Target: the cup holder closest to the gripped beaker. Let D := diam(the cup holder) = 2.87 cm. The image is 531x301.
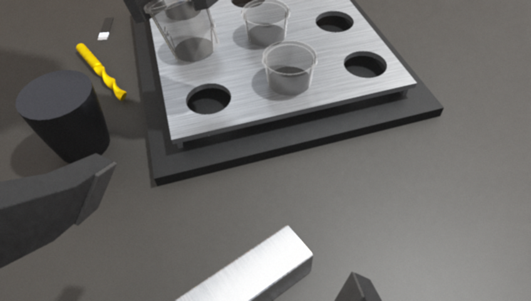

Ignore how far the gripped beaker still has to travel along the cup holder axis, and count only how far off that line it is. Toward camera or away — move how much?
2.7 mm toward the camera.
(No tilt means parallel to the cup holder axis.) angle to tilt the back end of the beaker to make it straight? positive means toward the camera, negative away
+18°
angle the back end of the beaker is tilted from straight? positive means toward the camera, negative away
-18°
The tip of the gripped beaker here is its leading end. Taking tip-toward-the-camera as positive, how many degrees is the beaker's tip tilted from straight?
18 degrees
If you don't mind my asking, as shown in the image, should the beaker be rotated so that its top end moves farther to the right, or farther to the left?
Its top end should move 12° farther to the right.
